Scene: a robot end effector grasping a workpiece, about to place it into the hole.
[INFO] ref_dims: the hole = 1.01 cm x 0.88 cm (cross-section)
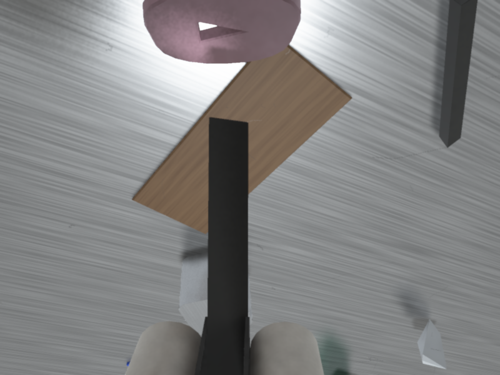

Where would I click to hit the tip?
(223, 122)

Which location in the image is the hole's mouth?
(214, 32)

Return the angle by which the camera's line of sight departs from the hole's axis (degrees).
70.1°

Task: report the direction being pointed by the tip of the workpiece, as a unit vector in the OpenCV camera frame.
[0.00, -1.00, 0.08]

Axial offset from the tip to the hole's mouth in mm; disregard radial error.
16.6 mm

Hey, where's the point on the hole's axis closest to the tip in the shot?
(218, 121)

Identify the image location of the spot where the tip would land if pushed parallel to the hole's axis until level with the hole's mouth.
(219, 34)

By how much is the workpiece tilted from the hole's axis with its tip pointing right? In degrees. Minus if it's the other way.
2.9

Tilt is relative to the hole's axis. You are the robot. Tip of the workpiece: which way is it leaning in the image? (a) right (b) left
a

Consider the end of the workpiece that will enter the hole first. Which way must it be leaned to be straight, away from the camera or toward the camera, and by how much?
Toward the camera, 5.6°

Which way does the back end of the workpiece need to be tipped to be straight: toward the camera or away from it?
The back end needs to be tipped away from the camera.

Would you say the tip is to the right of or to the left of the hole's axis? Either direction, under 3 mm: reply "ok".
ok

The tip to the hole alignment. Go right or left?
left

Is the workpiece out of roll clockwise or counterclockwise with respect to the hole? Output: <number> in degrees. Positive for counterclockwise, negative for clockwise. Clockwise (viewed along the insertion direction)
3.6

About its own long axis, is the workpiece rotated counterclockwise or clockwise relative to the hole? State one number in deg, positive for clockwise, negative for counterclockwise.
-3.6

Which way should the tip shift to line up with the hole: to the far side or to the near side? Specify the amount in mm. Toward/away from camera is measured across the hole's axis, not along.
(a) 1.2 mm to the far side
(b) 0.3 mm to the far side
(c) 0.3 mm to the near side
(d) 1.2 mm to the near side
d

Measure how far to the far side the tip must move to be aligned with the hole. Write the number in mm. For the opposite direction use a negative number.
-1.2
